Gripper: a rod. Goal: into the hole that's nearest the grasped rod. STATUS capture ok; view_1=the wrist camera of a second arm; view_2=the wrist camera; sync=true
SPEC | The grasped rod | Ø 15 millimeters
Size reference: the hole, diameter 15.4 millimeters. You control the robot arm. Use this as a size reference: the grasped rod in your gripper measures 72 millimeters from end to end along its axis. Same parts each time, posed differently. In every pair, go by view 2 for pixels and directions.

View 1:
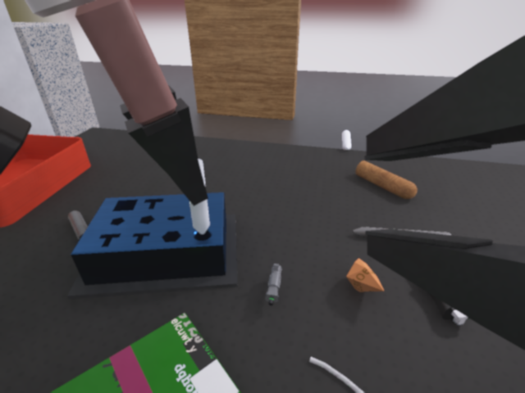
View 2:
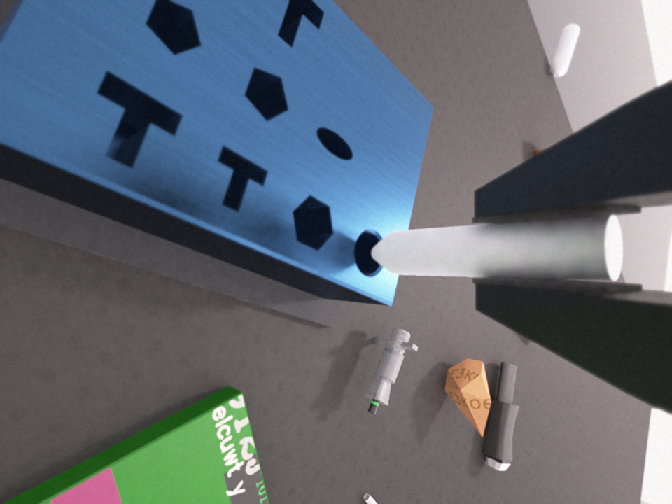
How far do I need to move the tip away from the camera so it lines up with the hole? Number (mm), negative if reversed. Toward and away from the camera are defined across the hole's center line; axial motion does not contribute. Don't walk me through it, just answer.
0.0
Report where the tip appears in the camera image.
[375, 253]
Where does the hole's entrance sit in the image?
[370, 253]

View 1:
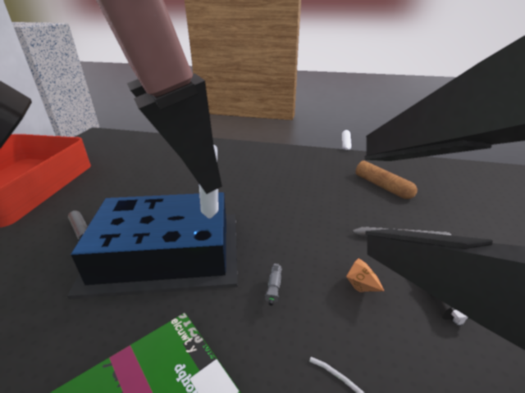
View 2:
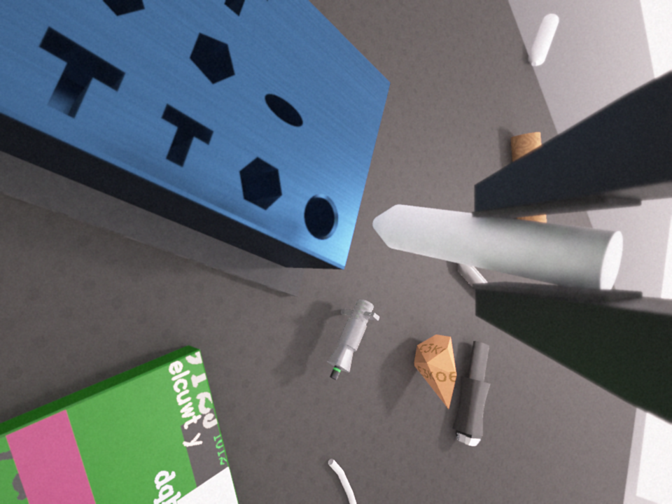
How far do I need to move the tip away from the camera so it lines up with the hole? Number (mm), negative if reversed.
-7.4
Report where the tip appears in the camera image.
[377, 223]
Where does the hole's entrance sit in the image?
[321, 217]

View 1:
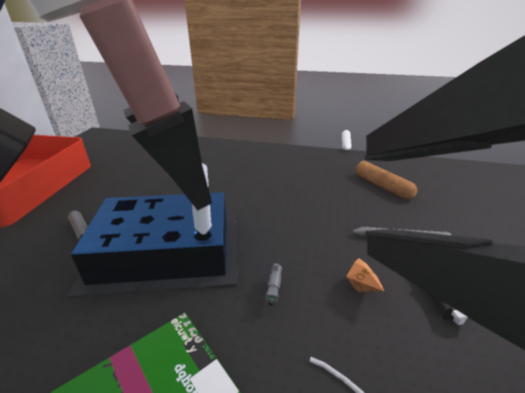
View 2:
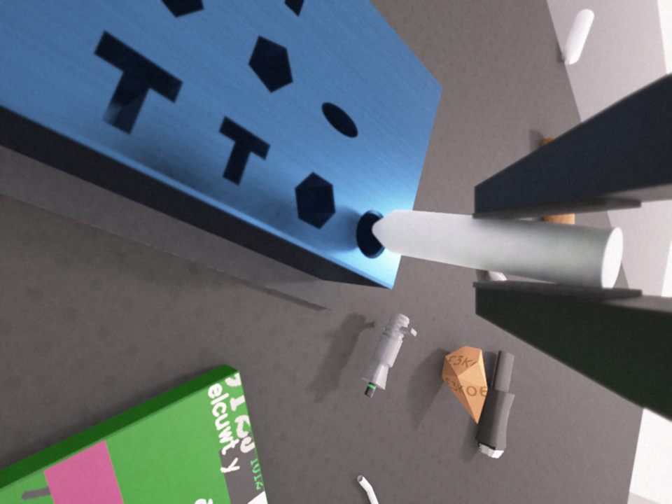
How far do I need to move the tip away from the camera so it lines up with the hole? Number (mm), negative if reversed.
-1.6
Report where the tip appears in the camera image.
[376, 229]
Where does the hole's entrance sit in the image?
[373, 234]
